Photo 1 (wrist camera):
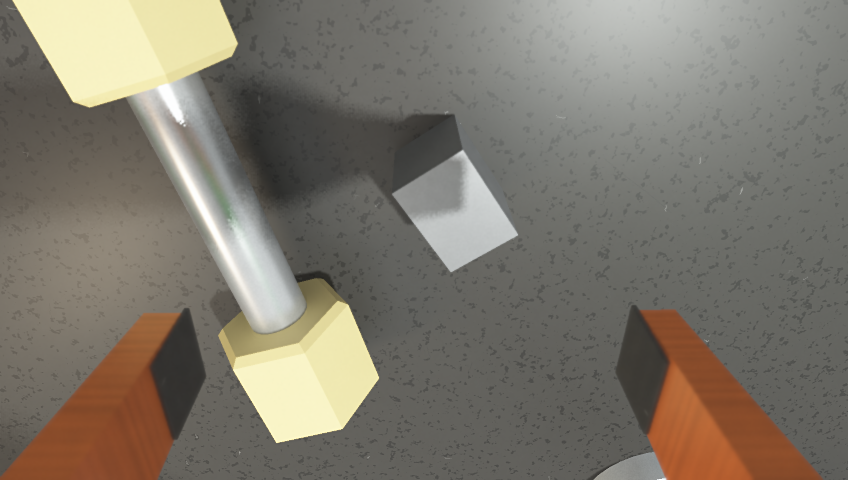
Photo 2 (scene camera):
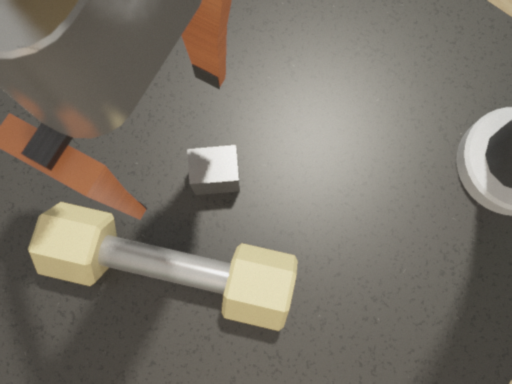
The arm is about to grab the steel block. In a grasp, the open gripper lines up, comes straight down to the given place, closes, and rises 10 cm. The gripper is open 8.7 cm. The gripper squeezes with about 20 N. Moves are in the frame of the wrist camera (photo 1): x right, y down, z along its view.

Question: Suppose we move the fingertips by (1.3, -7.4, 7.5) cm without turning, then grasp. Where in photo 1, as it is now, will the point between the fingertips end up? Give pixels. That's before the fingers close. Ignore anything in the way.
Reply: (453, 82)

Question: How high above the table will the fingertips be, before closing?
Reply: 1.9 cm

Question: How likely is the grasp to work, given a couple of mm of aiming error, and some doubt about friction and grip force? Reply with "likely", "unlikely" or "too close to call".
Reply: unlikely
